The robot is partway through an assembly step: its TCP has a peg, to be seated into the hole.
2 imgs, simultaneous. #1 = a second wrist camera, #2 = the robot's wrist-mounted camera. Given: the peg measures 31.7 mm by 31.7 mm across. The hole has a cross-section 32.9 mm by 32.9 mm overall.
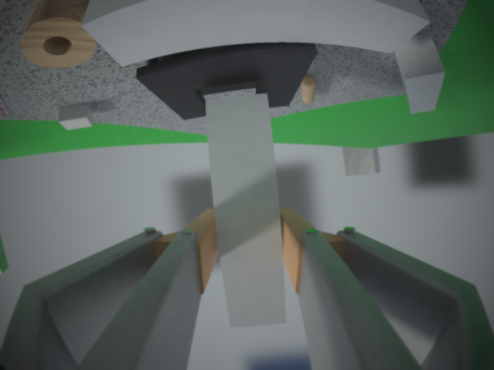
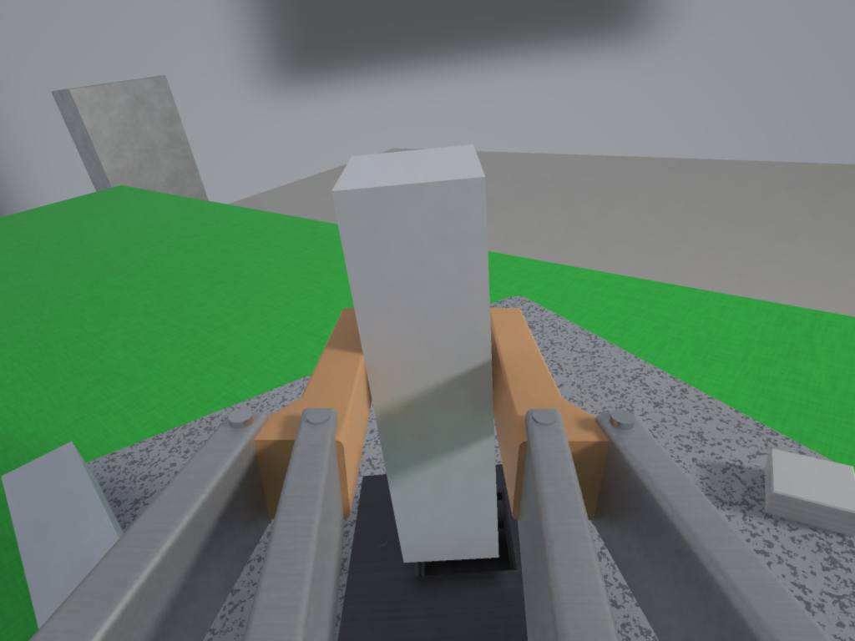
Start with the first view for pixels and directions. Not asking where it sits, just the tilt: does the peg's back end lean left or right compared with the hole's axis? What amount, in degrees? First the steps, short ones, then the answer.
Tip at (237, 106)
50 mm back along its center line: (246, 193)
If it were straight, that would be at (248, 192)
The difference has a component of 2.7 px left
At about 1.8 px/mm, that's 2.7 / 1.8 = 1.5 mm
Its back end leans asin(1.5 / 50) = 2° that way, so its tip points right
Answer: left, 2 degrees

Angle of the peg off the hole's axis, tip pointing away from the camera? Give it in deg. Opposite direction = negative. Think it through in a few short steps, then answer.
If it were straight, the peg would be seen about 71° from end-on
It's seen about 69° from end-on
Its back end leans 71 - 69 = 2° toward the camera, so its tip points away from the camera
Answer: 2

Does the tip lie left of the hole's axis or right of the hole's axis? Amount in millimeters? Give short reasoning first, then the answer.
Tip at (237, 106), hole at (229, 96)
Gap along the axis ≈ 7.3 mm
Pushed straight in, it lands at (236, 95)
Its miss has a component of 7.0 px right
Scale that way ≈ 1.7 px/mm
Offset = 7.0 / 1.7 = 4.1 mm
Answer: right, 4.1 mm

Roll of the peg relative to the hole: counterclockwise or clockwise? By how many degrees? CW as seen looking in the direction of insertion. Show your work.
Across its tip, its midline runs from (210, 109) to (265, 104)
Matched to the hole, that would run from (210, 109) to (265, 104)
So it's rolled about 0°
Answer: 0 degrees
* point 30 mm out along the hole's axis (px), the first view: (235, 145)
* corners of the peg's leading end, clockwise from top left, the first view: (205, 99), (267, 93), (263, 112), (215, 117)
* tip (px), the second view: (449, 519)
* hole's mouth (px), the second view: (462, 529)
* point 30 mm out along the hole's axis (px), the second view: (454, 471)
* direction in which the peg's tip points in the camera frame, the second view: [0.09, 0.86, 0.51]
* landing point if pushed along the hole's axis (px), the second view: (451, 532)

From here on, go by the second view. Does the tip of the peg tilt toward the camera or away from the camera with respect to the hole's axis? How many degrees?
away, 1 degree
